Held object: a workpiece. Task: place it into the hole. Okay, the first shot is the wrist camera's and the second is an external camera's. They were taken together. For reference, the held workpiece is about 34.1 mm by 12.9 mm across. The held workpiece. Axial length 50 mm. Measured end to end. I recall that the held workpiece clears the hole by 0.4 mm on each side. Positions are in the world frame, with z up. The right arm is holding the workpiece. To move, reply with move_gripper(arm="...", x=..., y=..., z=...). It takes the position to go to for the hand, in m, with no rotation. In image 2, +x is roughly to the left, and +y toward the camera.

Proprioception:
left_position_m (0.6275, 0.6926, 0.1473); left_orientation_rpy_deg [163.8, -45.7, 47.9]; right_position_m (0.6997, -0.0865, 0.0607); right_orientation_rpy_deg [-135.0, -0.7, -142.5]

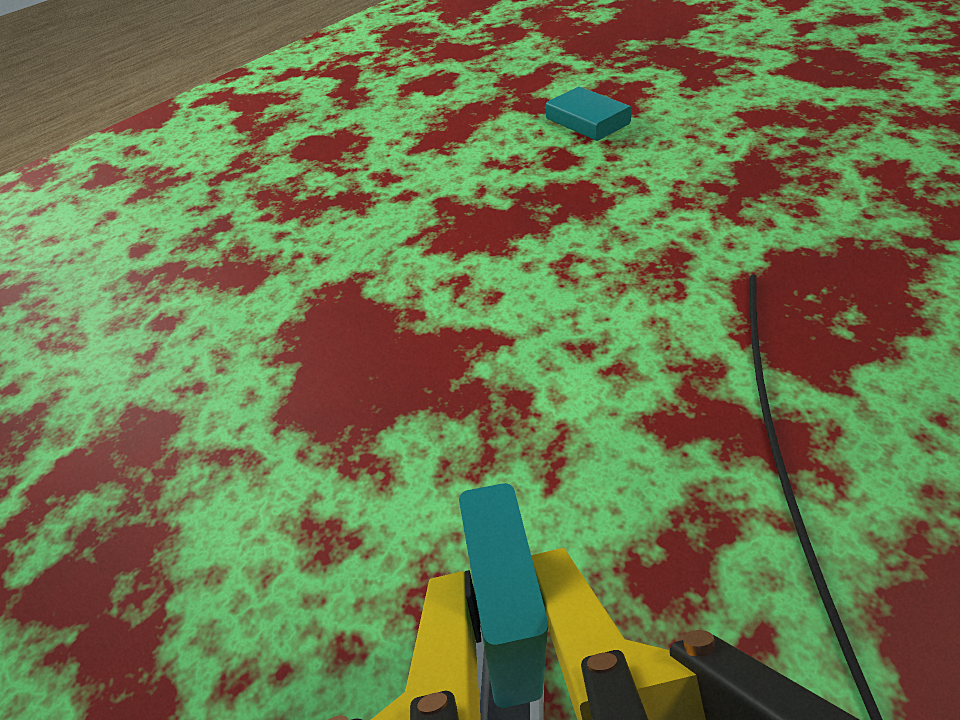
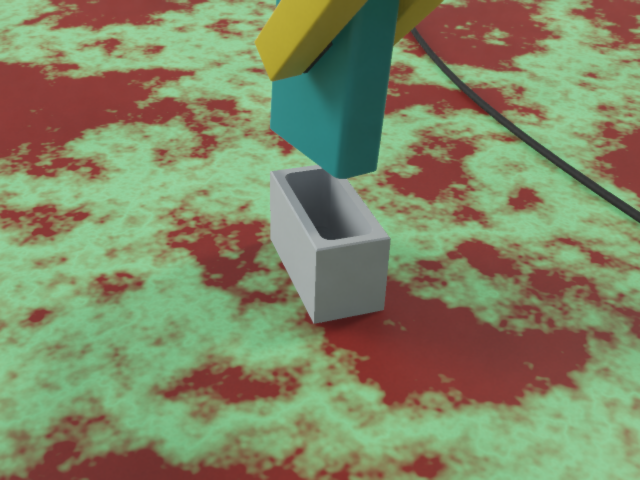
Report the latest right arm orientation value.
[-135.0, -0.7, -142.5]
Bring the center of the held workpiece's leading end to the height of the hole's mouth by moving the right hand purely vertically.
move_gripper(arm="right", x=0.6997, y=-0.0865, z=0.0484)
